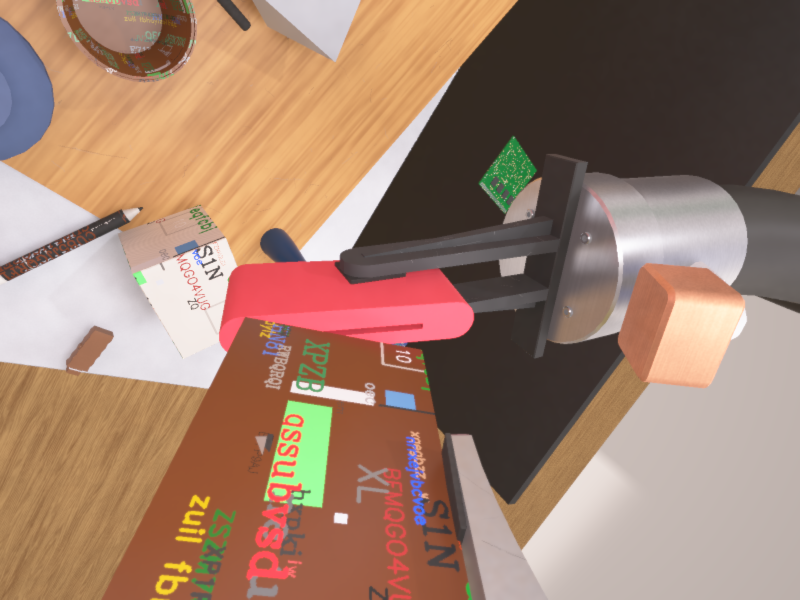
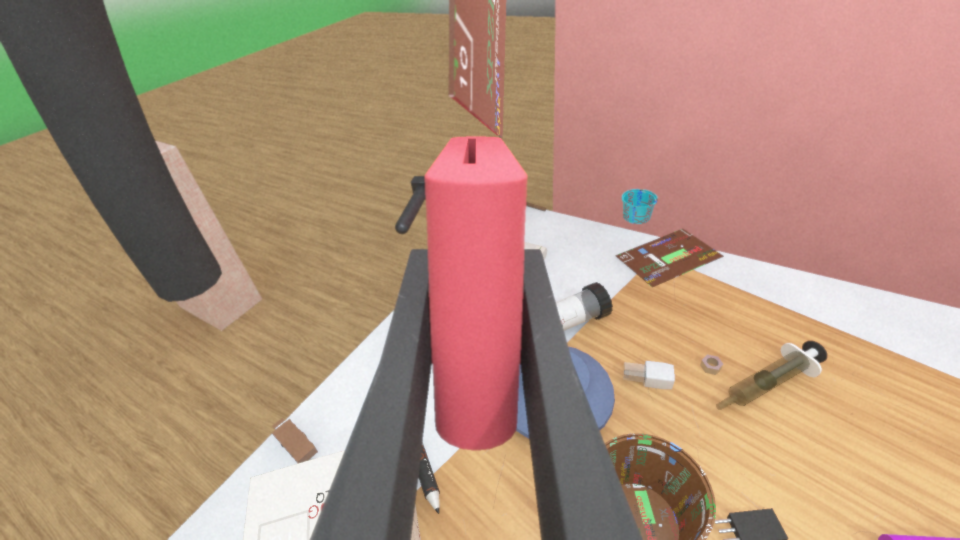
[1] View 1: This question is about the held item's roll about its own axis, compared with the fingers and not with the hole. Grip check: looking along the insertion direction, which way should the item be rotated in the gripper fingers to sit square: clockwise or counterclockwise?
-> Counterclockwise
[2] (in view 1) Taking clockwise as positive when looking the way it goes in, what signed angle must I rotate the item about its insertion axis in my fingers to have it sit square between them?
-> -12°
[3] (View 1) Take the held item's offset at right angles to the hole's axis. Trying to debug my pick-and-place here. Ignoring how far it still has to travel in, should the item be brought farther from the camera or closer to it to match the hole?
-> Farther
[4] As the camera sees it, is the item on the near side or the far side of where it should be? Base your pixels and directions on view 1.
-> the near side
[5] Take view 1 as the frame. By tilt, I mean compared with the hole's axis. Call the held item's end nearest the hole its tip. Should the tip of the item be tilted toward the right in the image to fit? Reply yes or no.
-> no
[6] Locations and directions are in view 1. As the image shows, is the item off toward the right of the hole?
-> No
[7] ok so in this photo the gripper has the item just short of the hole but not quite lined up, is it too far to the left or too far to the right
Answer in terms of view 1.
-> too far to the left
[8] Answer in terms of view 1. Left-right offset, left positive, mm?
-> 1.1 mm
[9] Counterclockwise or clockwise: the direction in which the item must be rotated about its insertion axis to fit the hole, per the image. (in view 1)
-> counterclockwise
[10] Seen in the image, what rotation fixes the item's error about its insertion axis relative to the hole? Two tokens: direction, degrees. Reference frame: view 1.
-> anticlockwise 12
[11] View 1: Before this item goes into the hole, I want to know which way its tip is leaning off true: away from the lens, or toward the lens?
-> Away from the lens
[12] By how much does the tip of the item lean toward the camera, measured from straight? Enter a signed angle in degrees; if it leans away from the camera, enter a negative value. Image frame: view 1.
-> -3°
